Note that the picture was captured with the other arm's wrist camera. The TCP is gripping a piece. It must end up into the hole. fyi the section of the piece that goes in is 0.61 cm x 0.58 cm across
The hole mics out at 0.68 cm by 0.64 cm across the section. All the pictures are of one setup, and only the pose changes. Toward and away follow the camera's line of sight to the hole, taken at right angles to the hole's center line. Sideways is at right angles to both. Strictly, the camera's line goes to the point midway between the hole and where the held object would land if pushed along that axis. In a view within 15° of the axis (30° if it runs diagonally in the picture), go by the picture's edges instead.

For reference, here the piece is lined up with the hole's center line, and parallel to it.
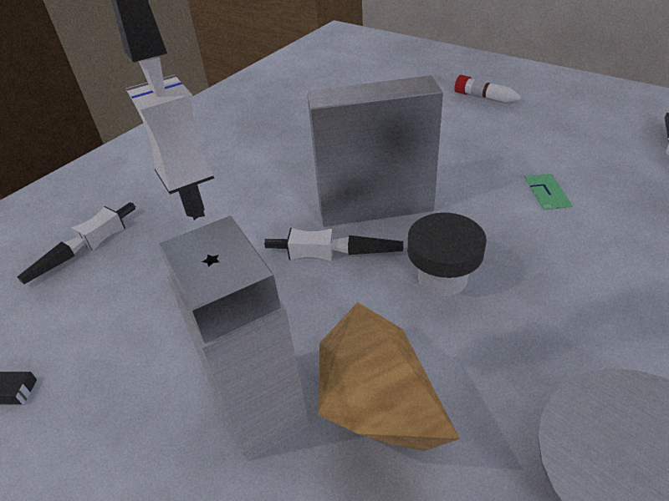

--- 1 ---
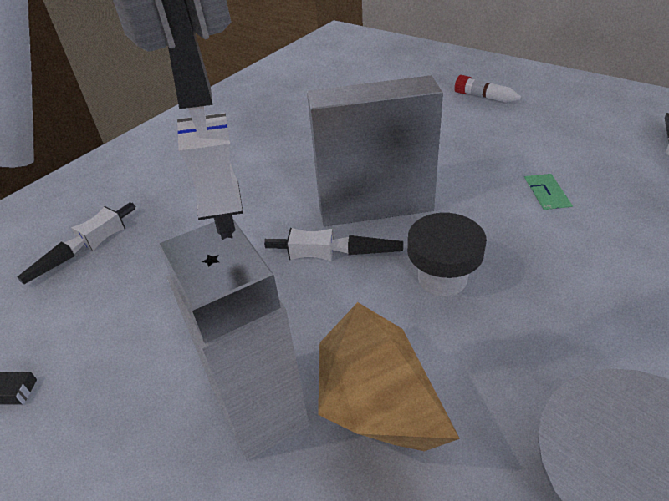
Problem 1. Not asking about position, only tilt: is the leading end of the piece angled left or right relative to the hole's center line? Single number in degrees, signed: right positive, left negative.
-1

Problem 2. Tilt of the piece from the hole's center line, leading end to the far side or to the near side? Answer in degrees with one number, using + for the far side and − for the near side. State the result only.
7
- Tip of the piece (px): (226, 234)
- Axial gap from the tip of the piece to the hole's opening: 8.4 mm

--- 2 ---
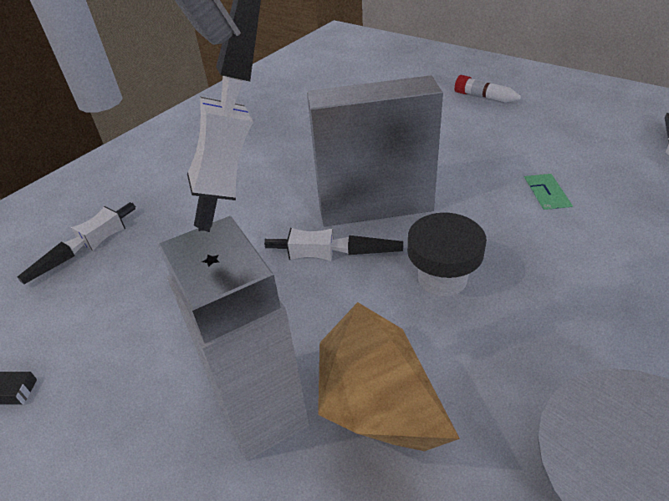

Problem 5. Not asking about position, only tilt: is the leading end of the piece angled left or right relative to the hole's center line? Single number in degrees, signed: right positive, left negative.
-24

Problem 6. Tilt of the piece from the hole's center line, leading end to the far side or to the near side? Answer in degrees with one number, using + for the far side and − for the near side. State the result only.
-5
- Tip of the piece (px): (203, 228)
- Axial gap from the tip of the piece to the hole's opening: 10.9 mm
